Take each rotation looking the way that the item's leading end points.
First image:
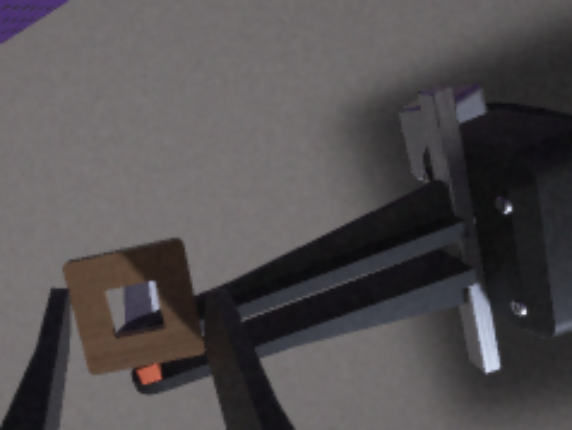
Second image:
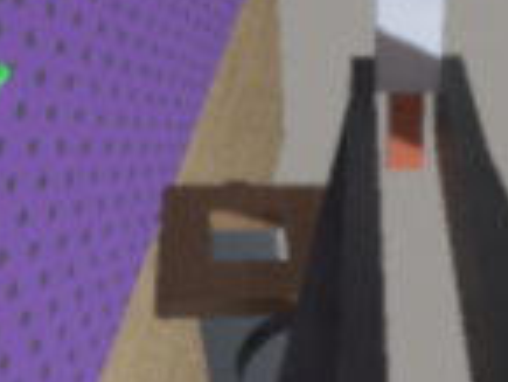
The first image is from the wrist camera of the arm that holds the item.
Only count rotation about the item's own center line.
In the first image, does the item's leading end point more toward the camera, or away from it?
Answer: Away
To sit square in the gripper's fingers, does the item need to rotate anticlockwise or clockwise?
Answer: Clockwise
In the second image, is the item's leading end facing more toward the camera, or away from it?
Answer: Toward
